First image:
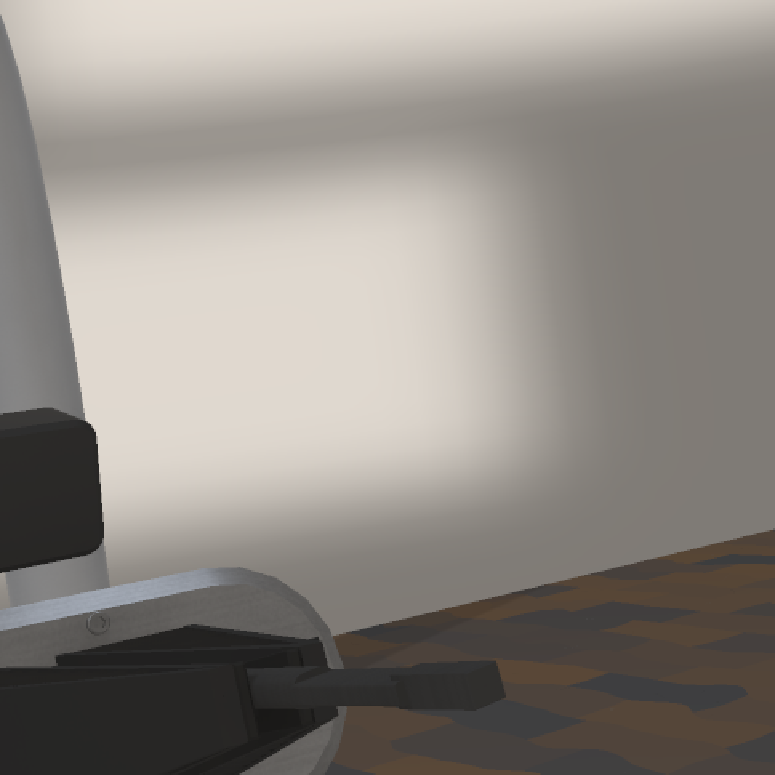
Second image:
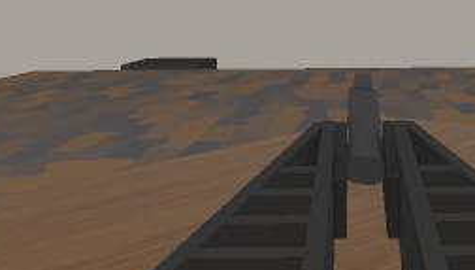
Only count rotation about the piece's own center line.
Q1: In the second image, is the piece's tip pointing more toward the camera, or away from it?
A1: Away
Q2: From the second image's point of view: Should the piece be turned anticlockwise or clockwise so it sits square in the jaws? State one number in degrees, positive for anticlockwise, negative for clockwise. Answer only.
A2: 6
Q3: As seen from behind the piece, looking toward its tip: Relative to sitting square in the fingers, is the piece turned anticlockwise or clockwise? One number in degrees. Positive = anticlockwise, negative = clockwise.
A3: -6
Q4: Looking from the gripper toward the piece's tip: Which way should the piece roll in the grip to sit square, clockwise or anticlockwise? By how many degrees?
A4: Anticlockwise, 6°
